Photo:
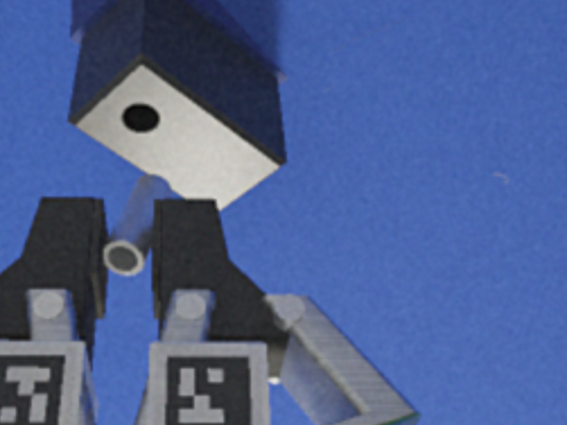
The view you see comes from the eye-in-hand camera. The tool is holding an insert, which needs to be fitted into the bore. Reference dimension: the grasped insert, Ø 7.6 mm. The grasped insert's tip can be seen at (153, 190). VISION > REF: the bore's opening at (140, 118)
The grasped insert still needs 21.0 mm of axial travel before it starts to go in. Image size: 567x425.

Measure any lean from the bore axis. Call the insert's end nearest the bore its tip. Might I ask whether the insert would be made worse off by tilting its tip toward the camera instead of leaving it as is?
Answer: No
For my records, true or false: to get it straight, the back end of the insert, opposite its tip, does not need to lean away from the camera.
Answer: False
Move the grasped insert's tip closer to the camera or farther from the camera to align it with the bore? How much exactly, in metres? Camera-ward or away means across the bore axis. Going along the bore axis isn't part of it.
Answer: closer, 0.0002 m
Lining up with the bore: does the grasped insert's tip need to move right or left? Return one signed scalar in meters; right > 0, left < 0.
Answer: -0.0035
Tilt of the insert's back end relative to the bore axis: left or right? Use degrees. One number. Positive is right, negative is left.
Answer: -13
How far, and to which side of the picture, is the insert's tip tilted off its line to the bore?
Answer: 13° to the right
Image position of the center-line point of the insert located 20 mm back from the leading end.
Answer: (125, 253)
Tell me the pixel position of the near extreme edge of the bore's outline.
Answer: (141, 103)
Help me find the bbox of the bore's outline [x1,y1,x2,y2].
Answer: [122, 103, 159, 132]
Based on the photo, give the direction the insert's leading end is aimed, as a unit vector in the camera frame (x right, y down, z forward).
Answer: [0.19, -0.57, 0.80]
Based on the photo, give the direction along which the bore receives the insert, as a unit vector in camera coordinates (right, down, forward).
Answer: [-0.01, -0.73, 0.68]
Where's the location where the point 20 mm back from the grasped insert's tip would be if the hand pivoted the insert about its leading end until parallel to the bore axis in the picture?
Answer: (149, 270)
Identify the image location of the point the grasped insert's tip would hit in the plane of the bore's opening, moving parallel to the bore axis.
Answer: (157, 120)
